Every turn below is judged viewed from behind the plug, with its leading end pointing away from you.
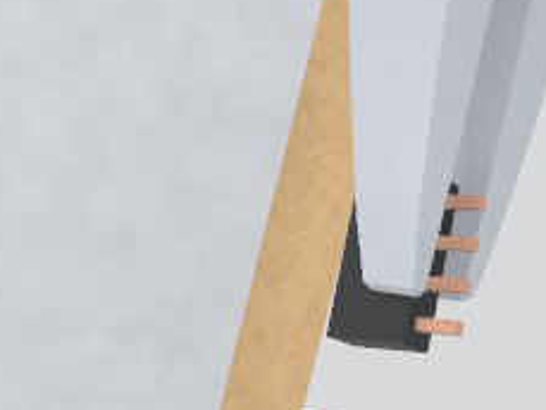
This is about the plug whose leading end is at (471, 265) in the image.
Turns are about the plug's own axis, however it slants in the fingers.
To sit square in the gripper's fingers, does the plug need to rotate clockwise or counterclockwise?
Clockwise
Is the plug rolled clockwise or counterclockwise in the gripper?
Counterclockwise
